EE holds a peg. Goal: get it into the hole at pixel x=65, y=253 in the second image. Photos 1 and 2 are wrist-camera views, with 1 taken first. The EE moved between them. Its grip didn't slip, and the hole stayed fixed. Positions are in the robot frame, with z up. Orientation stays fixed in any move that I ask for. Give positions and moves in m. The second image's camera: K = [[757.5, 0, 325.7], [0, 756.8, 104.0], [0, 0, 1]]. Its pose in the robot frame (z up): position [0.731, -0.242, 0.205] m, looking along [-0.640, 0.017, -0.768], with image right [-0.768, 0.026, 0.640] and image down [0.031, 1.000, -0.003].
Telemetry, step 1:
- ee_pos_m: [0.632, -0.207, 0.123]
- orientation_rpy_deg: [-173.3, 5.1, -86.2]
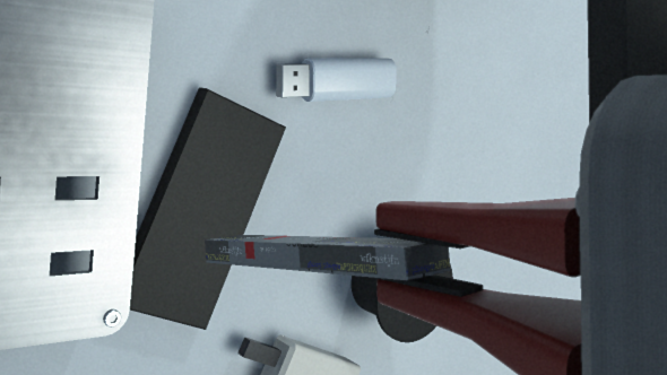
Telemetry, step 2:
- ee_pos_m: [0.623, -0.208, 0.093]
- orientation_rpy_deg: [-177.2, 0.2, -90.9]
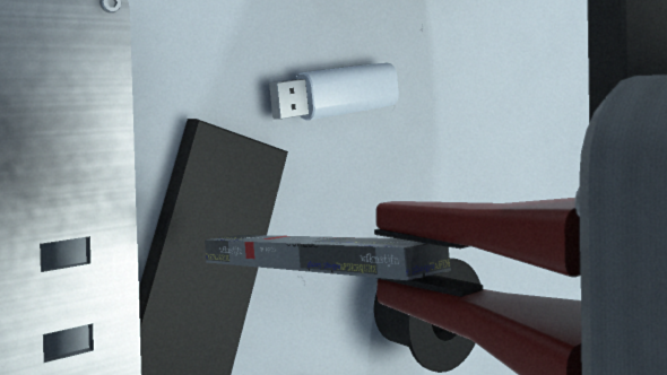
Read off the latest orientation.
[-177.2, 0.2, -90.9]
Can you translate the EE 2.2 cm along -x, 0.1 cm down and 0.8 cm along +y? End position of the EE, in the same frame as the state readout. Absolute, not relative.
[0.601, -0.200, 0.092]
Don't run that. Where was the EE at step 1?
[0.632, -0.207, 0.123]
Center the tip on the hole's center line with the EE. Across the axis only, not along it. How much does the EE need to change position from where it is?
[0.040, -0.004, 0.000]
